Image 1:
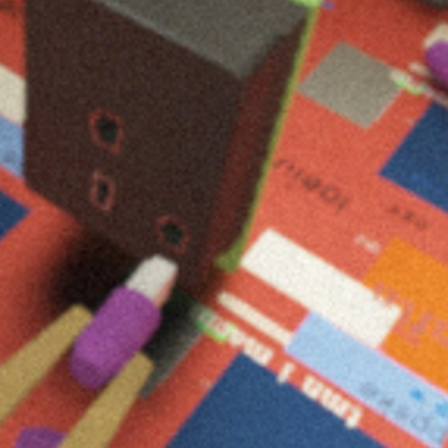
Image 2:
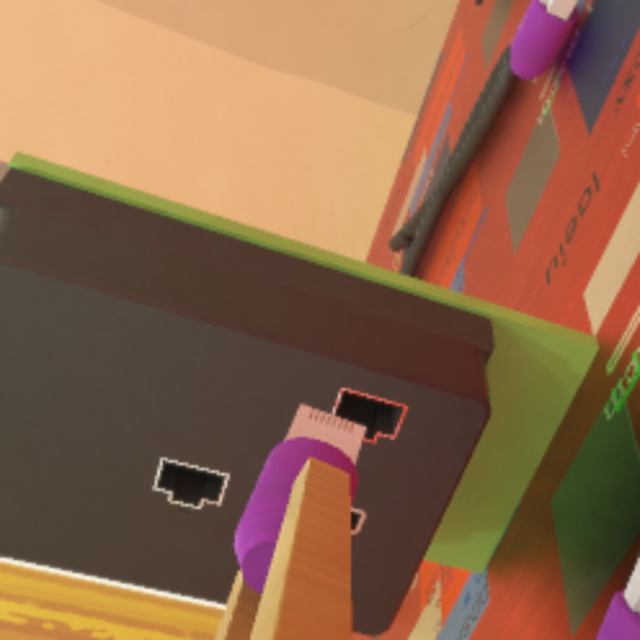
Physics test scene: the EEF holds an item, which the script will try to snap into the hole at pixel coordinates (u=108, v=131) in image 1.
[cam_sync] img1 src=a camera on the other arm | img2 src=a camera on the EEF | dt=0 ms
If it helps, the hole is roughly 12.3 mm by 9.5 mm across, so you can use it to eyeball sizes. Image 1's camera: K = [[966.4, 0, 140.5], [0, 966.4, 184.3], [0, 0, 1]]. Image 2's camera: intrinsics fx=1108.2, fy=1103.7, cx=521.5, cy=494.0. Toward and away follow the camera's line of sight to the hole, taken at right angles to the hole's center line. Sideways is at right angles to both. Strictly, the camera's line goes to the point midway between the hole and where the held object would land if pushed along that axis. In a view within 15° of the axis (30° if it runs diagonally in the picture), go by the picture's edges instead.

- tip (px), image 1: (162, 274)
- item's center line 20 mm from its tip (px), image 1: (127, 319)
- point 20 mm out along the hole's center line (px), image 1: (66, 172)
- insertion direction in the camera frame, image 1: [0.56, -0.60, 0.57]
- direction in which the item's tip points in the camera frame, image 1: [0.48, -0.53, 0.70]
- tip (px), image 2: (328, 430)
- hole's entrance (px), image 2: (191, 481)
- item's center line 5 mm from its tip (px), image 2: (323, 444)
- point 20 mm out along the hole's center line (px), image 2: (175, 548)
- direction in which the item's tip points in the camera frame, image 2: [0.02, -0.53, 0.85]
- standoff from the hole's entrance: 20.4 mm
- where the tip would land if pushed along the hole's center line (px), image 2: (333, 367)
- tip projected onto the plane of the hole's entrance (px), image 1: (200, 229)
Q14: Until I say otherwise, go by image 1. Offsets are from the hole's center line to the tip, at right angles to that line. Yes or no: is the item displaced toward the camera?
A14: No
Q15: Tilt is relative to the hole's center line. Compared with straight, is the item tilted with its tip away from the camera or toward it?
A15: It's tilted with its tip away from the camera.
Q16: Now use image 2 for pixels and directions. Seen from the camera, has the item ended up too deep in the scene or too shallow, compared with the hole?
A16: Too shallow
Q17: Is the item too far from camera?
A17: No
